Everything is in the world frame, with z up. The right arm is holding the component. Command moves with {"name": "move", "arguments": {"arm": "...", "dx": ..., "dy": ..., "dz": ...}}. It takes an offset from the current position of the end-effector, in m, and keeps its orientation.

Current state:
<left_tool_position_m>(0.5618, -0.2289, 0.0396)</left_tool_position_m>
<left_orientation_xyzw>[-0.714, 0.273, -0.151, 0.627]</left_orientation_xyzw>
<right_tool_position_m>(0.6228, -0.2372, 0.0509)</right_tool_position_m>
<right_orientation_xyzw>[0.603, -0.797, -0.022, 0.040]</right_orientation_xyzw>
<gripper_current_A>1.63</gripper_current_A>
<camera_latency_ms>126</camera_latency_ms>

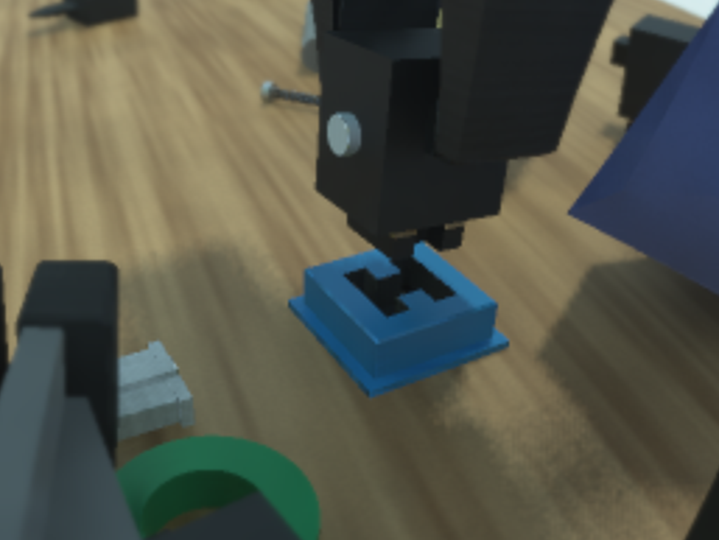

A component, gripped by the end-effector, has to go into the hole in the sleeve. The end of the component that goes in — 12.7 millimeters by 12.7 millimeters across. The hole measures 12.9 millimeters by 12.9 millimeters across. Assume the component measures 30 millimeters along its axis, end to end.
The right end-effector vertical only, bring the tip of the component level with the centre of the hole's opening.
{"name": "move", "arguments": {"arm": "right", "dx": 0.0000, "dy": 0.0000, "dz": -0.0085}}
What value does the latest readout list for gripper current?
1.63 A
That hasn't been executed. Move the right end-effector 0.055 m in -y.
{"name": "move", "arguments": {"arm": "right", "dx": 0.0000, "dy": -0.0550, "dz": 0.0000}}
